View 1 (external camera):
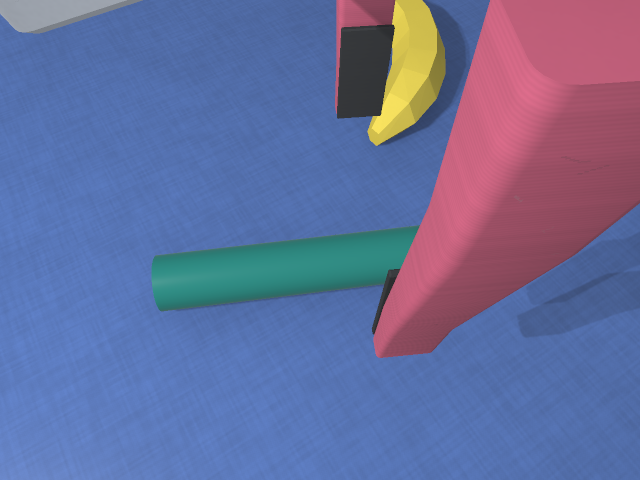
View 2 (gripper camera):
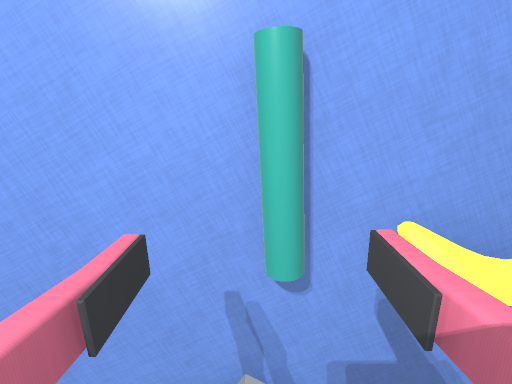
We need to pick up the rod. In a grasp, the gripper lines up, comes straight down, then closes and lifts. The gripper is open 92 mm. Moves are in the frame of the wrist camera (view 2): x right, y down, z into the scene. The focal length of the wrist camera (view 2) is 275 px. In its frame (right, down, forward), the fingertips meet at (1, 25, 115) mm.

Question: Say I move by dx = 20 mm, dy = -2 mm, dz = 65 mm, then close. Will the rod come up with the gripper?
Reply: No
